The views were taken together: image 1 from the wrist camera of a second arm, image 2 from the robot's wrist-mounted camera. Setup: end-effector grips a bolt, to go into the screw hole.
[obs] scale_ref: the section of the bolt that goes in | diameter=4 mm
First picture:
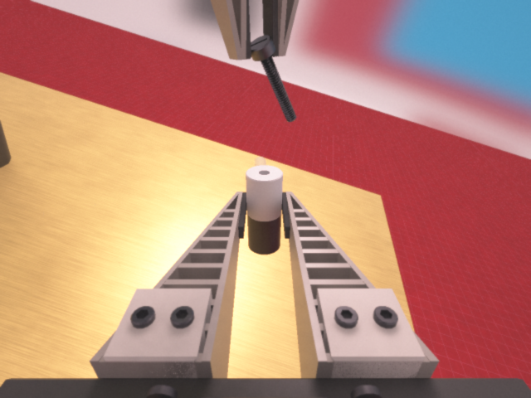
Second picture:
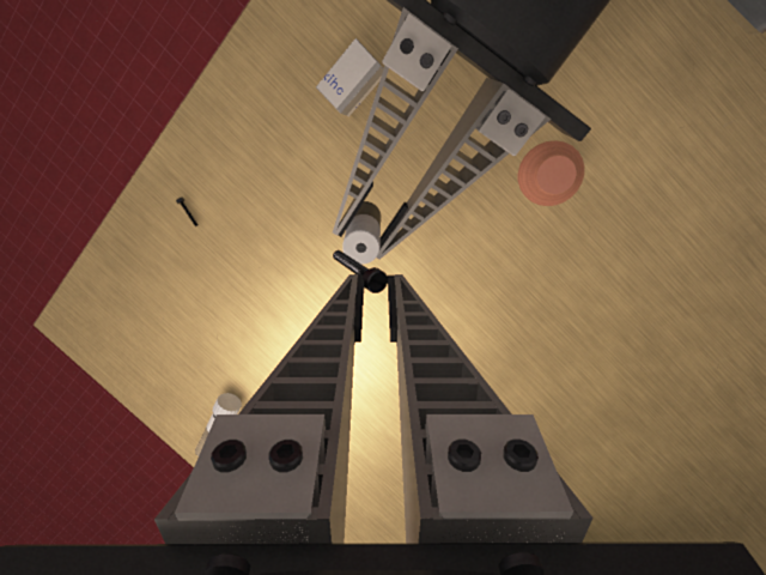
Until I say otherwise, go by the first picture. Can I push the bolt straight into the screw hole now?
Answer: Not yet. Tilt the bolt's tail end 22 degrees right and 23 degrees away from the camera, pivoting on its tip. Move the bolt 10.2 mm left and 2.2 mm away from the camera. Then push it straight in.
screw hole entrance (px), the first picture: [264, 172]
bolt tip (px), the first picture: [291, 118]
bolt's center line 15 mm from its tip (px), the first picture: [277, 84]
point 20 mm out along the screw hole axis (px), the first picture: [264, 125]
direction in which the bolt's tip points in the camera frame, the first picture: [0.39, 0.56, 0.73]
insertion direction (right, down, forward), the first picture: [0.00, 0.86, 0.51]
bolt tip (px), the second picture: [337, 255]
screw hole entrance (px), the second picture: [361, 247]
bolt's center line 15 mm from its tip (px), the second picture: [356, 267]
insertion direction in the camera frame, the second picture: [0.02, -0.49, 0.87]
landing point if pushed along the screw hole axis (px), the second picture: [343, 230]
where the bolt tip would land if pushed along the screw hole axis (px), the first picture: [288, 175]
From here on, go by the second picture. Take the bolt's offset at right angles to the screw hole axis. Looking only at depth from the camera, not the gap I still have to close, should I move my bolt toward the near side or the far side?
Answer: Toward the far side.
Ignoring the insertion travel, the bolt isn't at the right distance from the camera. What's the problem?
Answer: It's too close to the camera.
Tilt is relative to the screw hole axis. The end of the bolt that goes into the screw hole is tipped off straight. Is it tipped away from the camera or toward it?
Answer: away
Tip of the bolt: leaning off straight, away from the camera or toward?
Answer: Away
